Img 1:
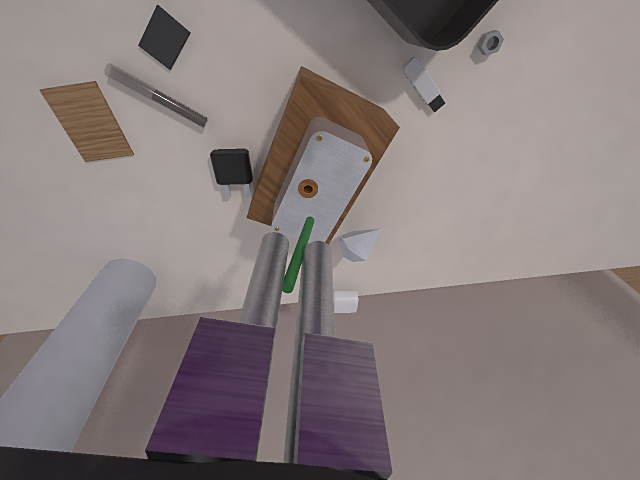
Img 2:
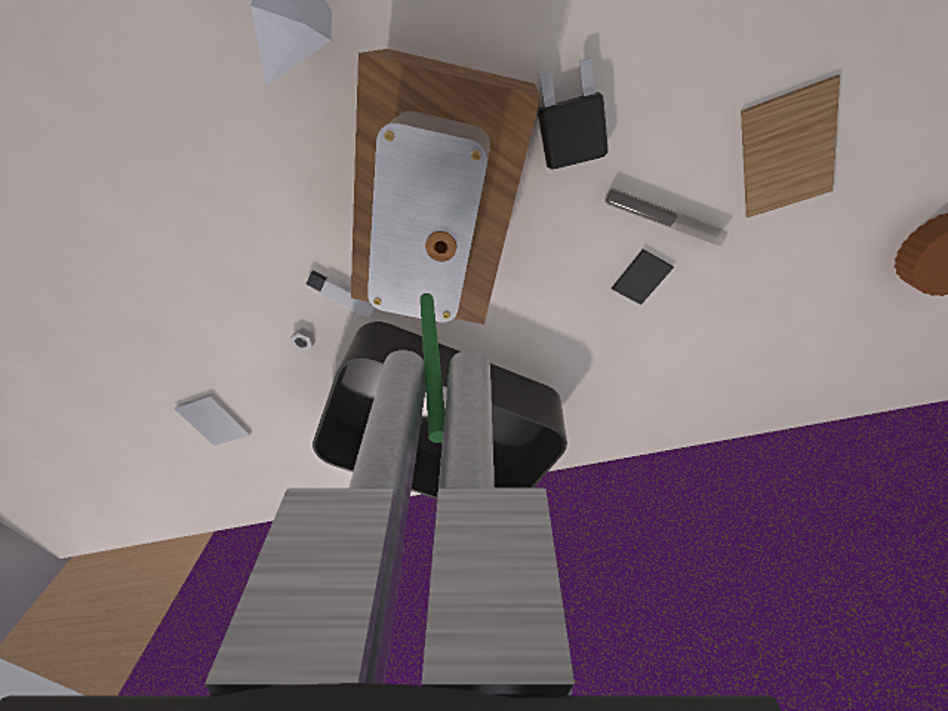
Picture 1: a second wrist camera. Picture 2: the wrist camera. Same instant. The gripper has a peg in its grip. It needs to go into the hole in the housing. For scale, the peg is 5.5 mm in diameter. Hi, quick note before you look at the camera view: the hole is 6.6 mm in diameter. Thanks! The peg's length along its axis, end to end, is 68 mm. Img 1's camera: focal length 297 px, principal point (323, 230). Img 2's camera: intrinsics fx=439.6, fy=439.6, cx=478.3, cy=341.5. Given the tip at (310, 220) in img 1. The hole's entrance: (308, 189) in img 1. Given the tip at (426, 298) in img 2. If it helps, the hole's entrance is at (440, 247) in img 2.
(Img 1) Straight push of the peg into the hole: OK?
No. Tilt the peg's rear end 9 degrees right and 9 degrees to the far side, pivoting on its tip. Move the peg 0.7 mm left and 2.4 mm to the far side. Then push it straight in.
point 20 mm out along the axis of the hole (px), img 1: (308, 202)
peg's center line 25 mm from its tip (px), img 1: (303, 239)
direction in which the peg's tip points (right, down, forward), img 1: [0.10, -0.45, 0.89]
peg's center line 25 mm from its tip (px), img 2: (430, 339)
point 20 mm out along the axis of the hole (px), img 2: (435, 265)
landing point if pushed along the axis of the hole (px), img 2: (440, 252)
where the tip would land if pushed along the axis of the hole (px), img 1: (309, 186)
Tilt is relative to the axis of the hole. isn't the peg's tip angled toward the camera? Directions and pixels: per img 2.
yes
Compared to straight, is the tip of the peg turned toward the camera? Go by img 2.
Yes
